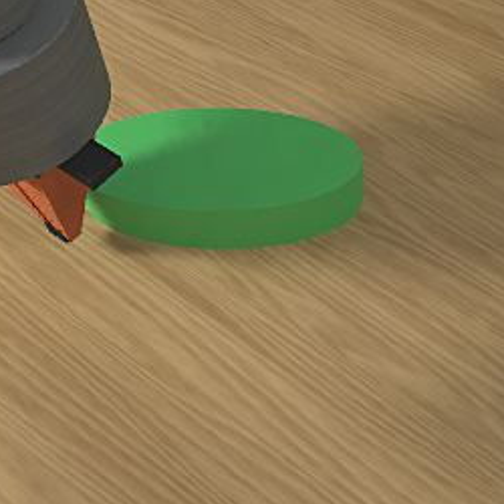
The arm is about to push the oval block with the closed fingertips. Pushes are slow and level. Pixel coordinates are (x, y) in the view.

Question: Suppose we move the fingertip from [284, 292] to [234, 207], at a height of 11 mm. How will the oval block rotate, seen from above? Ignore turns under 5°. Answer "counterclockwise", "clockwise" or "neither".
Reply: neither
